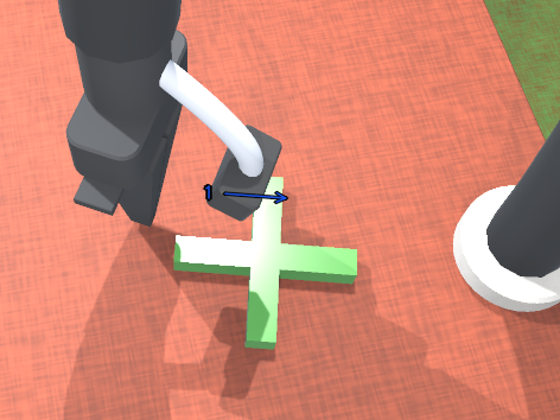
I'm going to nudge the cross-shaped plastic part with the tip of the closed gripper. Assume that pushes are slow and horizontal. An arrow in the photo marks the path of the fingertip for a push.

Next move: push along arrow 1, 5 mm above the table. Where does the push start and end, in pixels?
From (224, 193) to (285, 198)

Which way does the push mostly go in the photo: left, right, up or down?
right

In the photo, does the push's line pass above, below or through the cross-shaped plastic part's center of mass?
Above it

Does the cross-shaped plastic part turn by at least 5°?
Yes.
